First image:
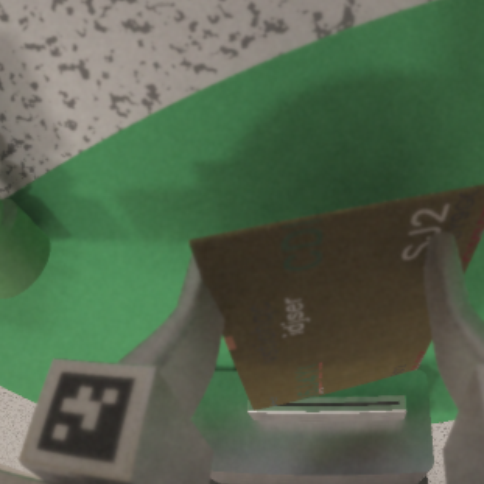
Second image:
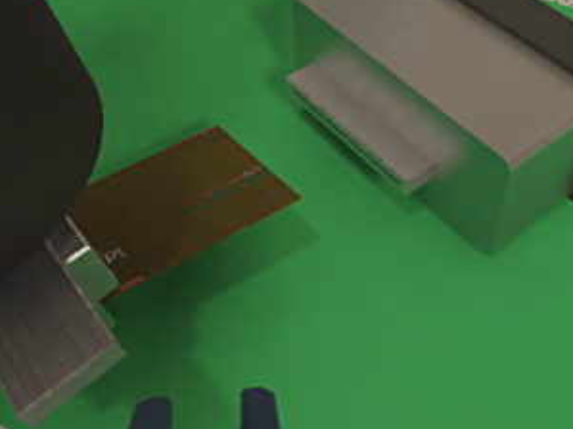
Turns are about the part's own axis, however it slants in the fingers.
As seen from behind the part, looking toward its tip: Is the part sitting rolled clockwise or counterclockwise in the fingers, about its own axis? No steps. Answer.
Counterclockwise
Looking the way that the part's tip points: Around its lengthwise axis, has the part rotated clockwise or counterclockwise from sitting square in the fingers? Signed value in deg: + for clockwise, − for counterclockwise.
-16
